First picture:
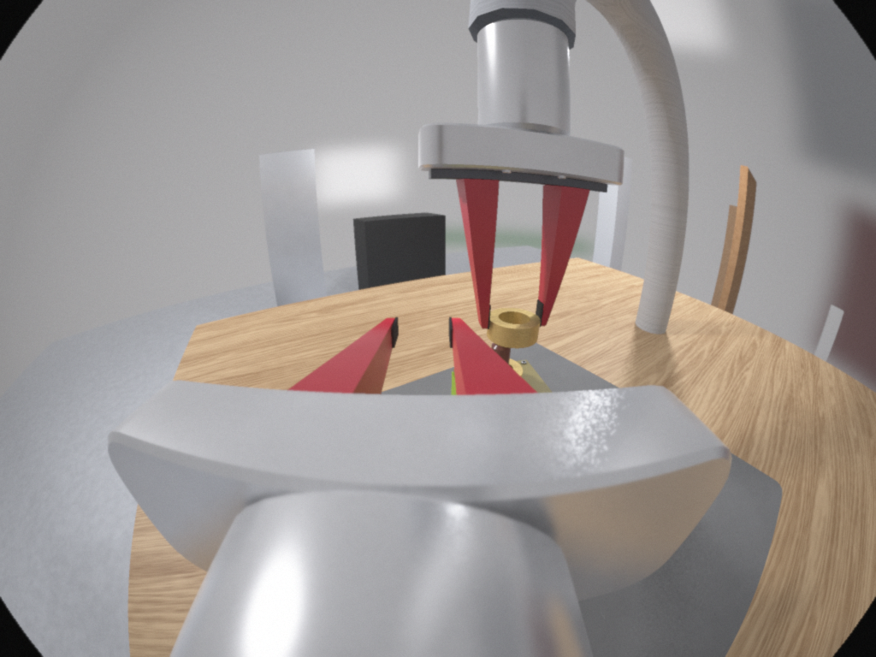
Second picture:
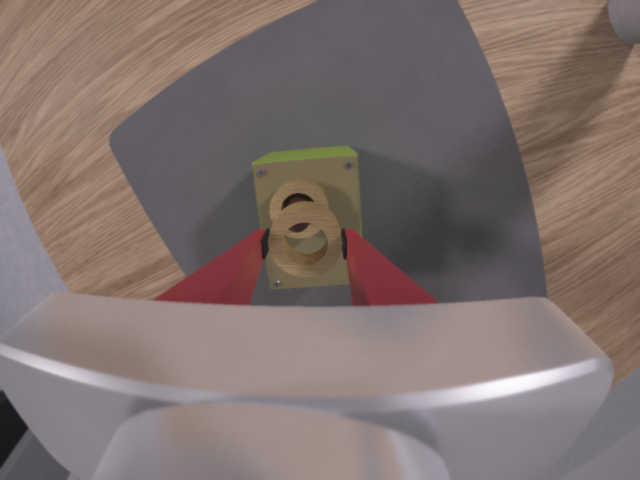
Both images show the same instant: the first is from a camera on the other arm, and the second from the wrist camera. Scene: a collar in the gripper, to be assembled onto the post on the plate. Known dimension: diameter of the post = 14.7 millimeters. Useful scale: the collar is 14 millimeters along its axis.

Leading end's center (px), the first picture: (512, 336)
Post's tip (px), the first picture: (501, 343)
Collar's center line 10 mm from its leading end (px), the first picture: (513, 323)
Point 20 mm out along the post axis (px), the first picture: (503, 318)
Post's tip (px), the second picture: (296, 221)
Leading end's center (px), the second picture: (306, 234)
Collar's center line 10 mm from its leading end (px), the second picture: (305, 241)
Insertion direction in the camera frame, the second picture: [0.01, -0.35, 0.94]
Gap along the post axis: 8.1 mm
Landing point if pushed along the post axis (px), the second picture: (306, 229)
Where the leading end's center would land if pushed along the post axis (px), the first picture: (511, 346)
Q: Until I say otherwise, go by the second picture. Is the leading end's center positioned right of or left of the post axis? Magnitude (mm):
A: Right, 6.8 mm
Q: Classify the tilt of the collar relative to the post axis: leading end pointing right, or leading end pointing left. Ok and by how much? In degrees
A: 0 degrees
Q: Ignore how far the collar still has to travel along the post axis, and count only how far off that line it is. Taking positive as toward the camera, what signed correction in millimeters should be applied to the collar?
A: +3.7 mm
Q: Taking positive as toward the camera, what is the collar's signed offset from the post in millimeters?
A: -3.7 mm
